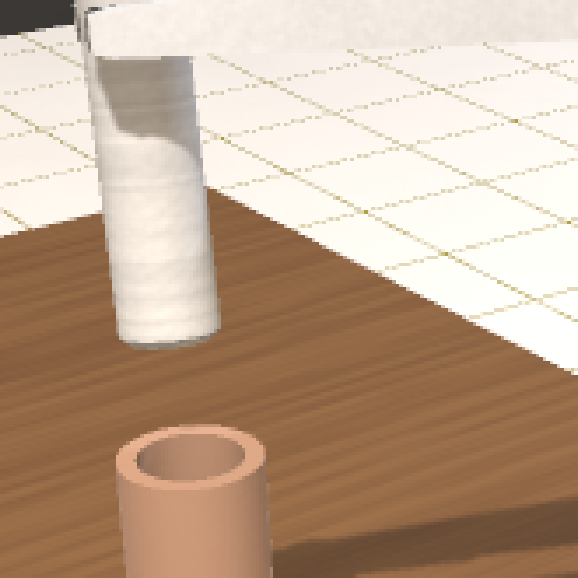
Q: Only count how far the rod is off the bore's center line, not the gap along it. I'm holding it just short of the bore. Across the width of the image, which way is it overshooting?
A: To the left.
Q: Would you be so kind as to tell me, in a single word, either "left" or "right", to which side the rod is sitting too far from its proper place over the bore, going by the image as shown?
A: left
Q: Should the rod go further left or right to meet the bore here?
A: right
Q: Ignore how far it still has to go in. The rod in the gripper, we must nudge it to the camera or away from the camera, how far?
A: To the camera, 4.4 mm.
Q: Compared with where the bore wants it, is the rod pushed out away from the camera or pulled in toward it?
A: Pushed out
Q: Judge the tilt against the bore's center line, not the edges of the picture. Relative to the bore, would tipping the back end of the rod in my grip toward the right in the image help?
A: Yes
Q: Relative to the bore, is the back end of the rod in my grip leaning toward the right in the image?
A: No
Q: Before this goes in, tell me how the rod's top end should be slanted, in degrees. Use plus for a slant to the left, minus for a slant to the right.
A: -2°
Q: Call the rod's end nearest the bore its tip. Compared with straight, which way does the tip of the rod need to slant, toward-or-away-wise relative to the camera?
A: Away from the camera
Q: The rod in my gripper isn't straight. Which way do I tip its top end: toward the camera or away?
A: Toward the camera.
